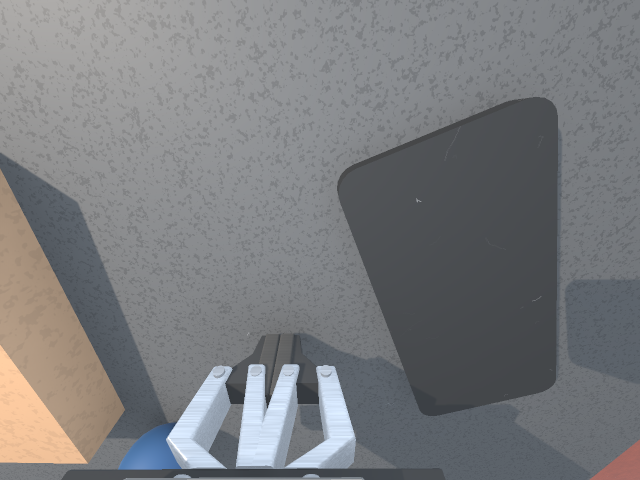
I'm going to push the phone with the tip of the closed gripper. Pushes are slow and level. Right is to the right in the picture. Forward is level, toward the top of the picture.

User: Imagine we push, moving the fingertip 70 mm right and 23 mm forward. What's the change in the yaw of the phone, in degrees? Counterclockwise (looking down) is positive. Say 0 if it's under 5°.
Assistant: 0

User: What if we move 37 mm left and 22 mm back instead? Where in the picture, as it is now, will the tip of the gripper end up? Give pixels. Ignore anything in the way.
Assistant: [214, 374]

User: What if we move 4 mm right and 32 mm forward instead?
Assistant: [285, 292]
